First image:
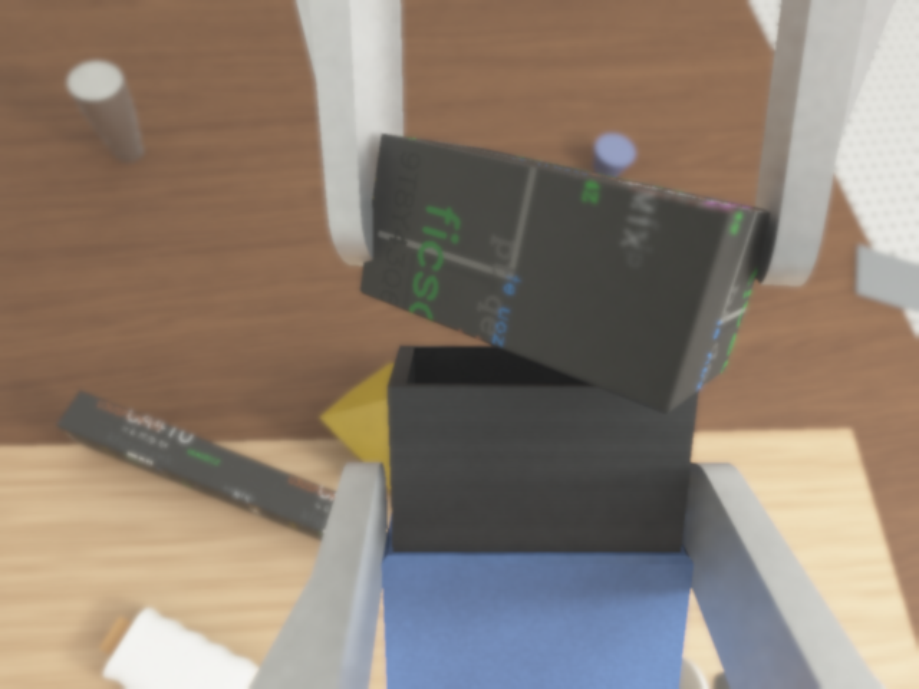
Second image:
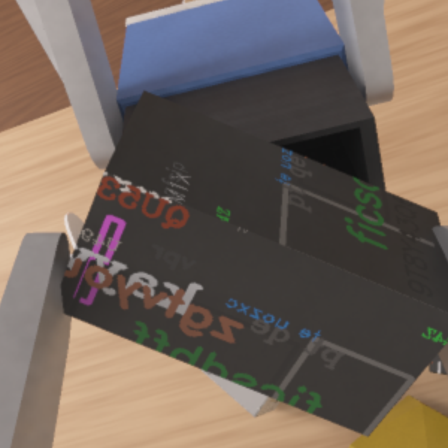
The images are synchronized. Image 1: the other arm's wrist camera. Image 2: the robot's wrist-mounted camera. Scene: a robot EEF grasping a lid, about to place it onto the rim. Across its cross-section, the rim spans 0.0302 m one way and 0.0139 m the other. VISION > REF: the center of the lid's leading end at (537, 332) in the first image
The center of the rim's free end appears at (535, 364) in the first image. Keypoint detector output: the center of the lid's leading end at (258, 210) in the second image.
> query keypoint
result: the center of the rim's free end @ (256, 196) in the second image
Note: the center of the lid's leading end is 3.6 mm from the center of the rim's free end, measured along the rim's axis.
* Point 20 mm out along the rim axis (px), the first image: (542, 169)
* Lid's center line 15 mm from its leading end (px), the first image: (571, 187)
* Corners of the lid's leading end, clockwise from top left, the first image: (359, 293), (456, 280), (724, 373), (666, 415)
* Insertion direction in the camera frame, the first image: [0.00, 0.95, 0.30]
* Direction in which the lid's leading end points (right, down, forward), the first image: [-0.18, 0.93, 0.32]
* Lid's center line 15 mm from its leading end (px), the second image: (247, 303)
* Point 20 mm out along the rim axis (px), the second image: (280, 317)
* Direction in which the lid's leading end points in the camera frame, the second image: [0.17, -0.46, 0.87]
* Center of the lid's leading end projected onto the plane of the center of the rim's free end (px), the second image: (254, 193)
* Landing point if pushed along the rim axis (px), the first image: (536, 365)
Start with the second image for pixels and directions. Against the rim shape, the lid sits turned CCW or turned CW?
CW
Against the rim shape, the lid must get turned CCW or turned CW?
CCW
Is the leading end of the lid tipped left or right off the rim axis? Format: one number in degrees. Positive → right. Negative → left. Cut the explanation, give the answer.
11
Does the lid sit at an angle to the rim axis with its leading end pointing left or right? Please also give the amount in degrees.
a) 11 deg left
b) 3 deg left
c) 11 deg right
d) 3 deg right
c
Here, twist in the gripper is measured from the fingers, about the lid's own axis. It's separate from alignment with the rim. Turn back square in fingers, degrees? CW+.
-21°
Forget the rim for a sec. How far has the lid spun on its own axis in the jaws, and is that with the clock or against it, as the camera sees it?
21 degrees with the clock
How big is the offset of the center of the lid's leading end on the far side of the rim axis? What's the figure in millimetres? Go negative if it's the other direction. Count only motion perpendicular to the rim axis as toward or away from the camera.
-0.6
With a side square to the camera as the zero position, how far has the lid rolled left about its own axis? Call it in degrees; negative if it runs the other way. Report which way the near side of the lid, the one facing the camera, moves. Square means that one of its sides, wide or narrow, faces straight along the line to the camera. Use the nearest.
-18
